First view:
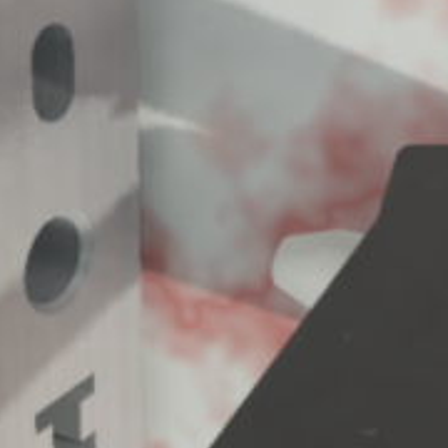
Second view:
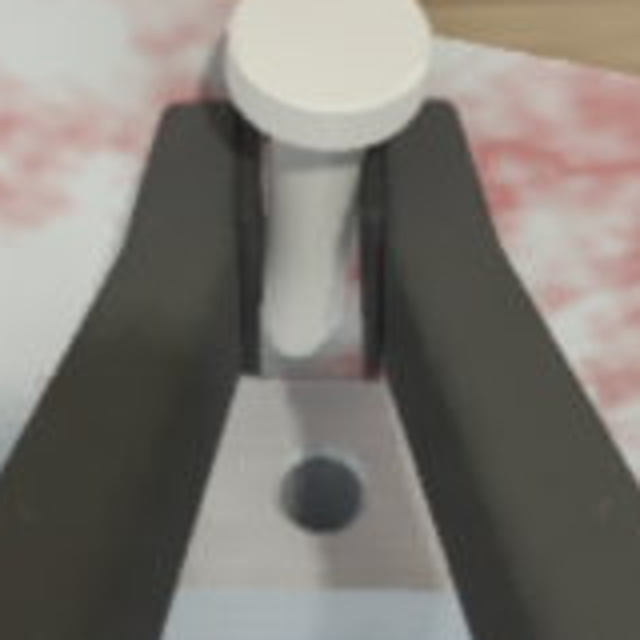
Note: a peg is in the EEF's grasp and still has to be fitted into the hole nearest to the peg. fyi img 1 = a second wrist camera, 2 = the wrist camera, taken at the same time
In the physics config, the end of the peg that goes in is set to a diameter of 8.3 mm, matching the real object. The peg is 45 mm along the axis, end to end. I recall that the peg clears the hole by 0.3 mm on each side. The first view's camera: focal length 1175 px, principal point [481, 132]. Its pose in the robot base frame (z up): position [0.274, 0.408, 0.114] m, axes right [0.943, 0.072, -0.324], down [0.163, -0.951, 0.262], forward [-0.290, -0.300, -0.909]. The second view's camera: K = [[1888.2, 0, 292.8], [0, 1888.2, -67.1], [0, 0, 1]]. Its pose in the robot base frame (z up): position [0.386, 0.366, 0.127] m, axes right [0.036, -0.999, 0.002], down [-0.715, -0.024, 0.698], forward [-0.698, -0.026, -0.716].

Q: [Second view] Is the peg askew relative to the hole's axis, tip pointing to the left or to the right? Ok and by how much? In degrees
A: 1 degree left
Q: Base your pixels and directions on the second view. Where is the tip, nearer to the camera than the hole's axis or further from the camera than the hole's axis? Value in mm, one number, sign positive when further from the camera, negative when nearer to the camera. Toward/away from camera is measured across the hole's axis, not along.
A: 3.5
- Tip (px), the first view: [284, 260]
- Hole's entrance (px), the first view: [60, 262]
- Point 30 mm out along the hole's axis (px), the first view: [330, 324]
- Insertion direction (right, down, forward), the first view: [-0.94, -0.16, 0.29]
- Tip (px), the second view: [296, 336]
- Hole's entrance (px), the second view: [321, 489]
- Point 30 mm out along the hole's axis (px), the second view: [336, 329]
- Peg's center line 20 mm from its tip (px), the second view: [310, 212]
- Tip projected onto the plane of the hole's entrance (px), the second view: [288, 457]
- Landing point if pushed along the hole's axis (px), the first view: [83, 216]
